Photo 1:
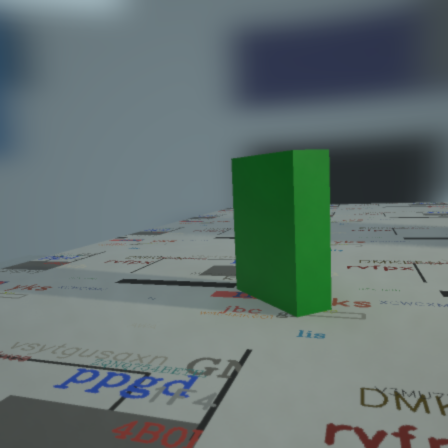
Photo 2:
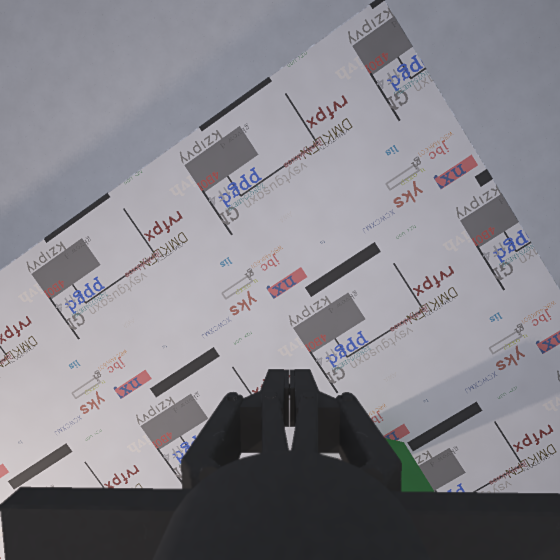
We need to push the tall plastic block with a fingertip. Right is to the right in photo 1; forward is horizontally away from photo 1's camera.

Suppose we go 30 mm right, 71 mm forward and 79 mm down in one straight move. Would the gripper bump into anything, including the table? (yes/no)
no
